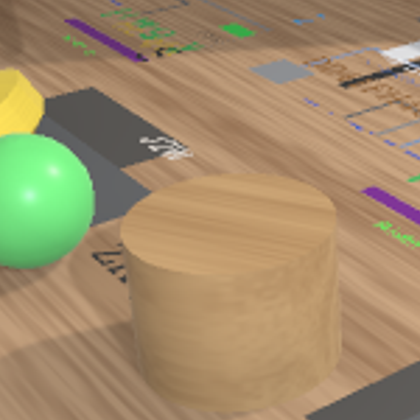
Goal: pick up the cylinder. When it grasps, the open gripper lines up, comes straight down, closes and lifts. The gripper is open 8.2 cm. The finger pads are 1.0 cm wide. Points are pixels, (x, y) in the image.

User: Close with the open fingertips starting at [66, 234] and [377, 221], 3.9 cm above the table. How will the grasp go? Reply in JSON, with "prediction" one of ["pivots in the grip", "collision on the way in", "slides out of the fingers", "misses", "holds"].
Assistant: {"prediction": "holds"}
